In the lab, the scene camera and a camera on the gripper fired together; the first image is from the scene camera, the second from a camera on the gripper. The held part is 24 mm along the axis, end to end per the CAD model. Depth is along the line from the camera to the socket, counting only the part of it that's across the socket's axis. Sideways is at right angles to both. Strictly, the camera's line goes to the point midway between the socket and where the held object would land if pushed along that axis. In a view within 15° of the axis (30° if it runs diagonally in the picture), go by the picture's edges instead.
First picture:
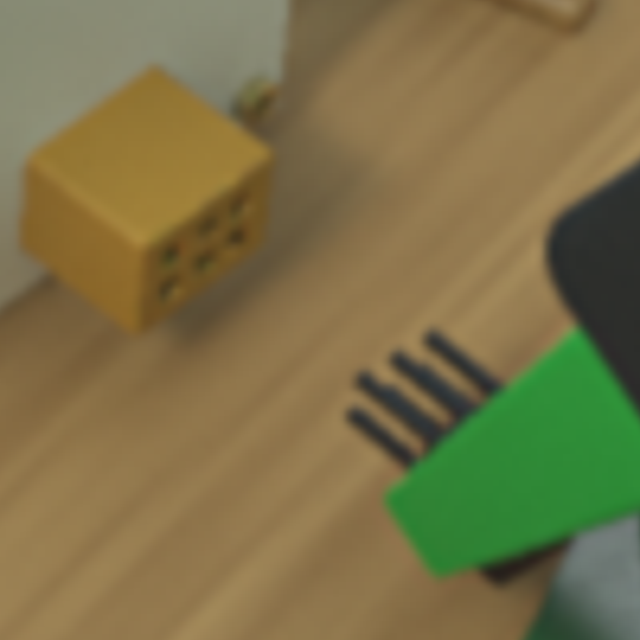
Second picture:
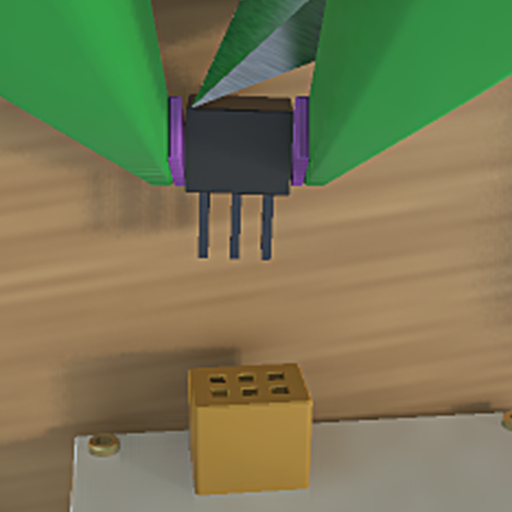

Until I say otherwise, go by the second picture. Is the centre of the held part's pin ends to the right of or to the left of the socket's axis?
left
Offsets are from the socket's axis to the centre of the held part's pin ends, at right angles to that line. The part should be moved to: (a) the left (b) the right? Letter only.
b
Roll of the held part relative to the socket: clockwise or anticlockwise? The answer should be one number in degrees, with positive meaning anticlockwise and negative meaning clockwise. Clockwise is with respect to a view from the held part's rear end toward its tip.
-6
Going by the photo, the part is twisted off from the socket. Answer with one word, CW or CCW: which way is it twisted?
CW
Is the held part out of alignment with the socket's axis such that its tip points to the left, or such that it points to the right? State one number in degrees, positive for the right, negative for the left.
-2
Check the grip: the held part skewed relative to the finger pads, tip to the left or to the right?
left
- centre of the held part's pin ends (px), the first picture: [389, 373]
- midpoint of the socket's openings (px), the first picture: [206, 246]
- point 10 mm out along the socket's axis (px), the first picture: [277, 300]
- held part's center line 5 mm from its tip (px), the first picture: [424, 402]
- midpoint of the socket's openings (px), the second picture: [248, 384]
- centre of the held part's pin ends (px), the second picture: [234, 252]
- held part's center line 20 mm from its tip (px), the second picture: [239, 131]
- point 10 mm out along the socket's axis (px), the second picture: [248, 331]
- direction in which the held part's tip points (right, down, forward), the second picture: [-0.04, 0.92, 0.39]
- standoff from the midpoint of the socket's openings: 23.7 mm
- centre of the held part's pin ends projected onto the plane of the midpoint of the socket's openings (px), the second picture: [234, 380]
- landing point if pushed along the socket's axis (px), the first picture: [220, 245]
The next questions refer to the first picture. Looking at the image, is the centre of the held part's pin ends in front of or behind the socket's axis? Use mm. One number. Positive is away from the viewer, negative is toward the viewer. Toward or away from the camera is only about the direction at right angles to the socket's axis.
2.5
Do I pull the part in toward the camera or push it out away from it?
Pull it in toward the camera, 2.5 mm.
